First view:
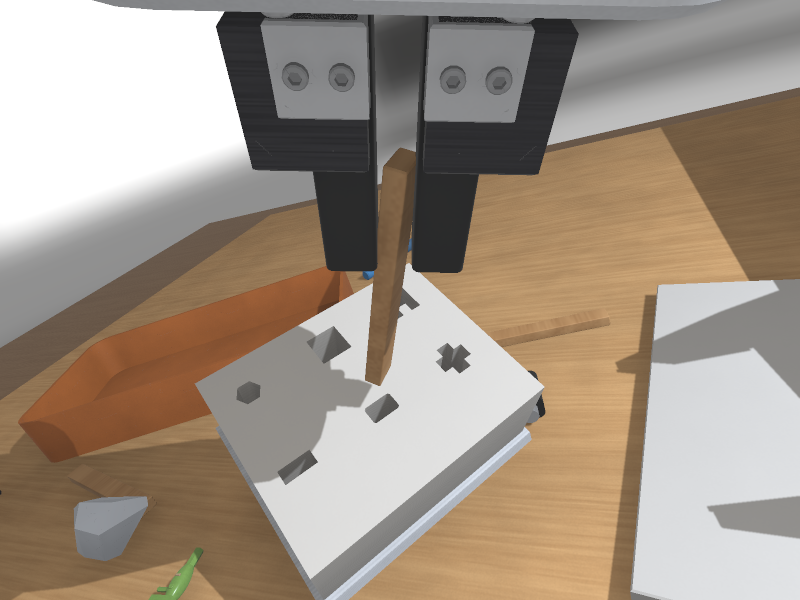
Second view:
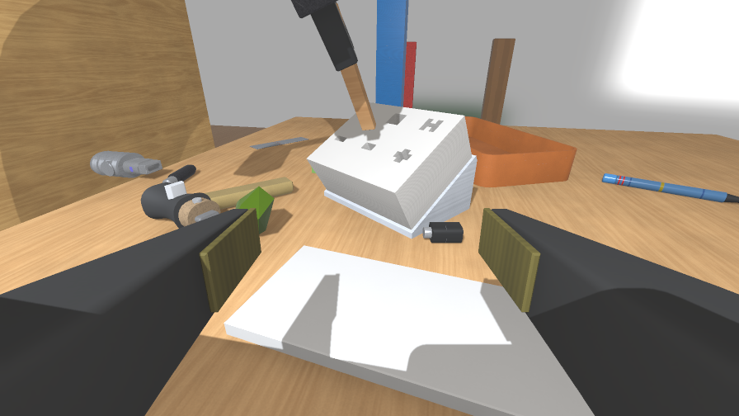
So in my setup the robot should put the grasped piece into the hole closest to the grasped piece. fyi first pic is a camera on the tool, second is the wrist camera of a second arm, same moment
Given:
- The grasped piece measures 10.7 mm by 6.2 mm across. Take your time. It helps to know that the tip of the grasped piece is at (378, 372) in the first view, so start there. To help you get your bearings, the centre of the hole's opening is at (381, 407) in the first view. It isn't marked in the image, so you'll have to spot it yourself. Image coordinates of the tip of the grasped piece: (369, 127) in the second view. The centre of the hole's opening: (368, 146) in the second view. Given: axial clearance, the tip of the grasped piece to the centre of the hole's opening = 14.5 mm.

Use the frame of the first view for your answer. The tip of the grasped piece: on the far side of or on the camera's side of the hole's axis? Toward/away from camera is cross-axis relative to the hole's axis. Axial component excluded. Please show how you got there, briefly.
The first view: leading end at (378, 372), hole at (381, 407)
The second view: leading end at (369, 127), hole at (368, 146)
Let g be the gap along the axis, d the offset away from the first view's camera, and s the offset to the right in the first view
s ≈ -1.1 mm
In the first view it looks 12.5 mm out along the axis: 0.45 g + 0.89 d + 0.01 s = 12.5
In the second view it looks 12.7 mm out along the axis: 0.84 g - 0.03 d - 0.54 s = 12.7
Solving: g = 14.6 mm, d = 6.7 mm
Answer: Far side
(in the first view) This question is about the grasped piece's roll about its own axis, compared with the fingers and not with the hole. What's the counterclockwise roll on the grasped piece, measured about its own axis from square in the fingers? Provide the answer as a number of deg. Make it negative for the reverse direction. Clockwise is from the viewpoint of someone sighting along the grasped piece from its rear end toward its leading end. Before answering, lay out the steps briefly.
Across its leading end, its midline runs from (371, 370) to (384, 375)
Square in the fingers, that would run from (370, 372) to (385, 373)
So it's rolled about 21° clockwise
Answer: -21
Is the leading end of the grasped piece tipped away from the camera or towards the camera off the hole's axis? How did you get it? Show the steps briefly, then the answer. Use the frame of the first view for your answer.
If it were straight, the grasped piece would be seen about 31° from end-on
It's seen about 35° from end-on
Its rear end leans 35 - 31 = 4° away from the camera, so its leading end points towards the camera
Answer: Towards
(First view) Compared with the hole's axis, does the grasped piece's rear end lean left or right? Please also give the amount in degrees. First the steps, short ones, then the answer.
Leading end at (378, 372)
50 mm back along its center line: (389, 272)
If it were straight, that would be at (375, 281)
The difference has a component of 14.8 px right
At about 3.48 px/mm, that's 14.8 / 3.48 = 4.3 mm
Its rear end leans asin(4.3 / 50) = 5° that way, so its leading end points left
Answer: Right, 5°
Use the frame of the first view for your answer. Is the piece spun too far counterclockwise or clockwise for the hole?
Counterclockwise
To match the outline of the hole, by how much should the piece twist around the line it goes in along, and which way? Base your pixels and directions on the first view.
Clockwise, 30°.
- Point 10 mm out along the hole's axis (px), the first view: (381, 395)
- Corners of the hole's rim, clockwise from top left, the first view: (363, 409), (388, 392), (400, 406), (375, 424)
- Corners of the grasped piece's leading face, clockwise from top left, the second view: (364, 126), (375, 124), (374, 129), (362, 130)
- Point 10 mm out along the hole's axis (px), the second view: (364, 136)
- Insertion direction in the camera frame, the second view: [0.36, 0.64, 0.68]
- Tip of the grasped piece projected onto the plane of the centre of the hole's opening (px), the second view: (375, 142)
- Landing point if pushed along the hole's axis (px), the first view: (378, 392)
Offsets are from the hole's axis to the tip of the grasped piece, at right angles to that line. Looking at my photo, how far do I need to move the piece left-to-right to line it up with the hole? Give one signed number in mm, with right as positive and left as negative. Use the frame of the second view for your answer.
-6.7 mm
